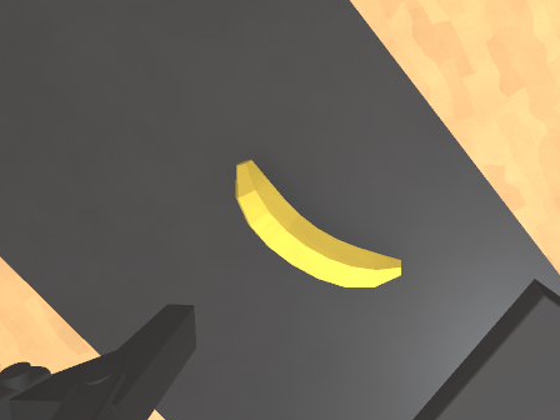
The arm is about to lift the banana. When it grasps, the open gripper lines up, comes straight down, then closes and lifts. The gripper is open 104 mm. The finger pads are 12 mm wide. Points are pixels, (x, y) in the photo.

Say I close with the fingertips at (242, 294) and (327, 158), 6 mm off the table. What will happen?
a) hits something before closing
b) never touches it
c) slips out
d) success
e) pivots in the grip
d
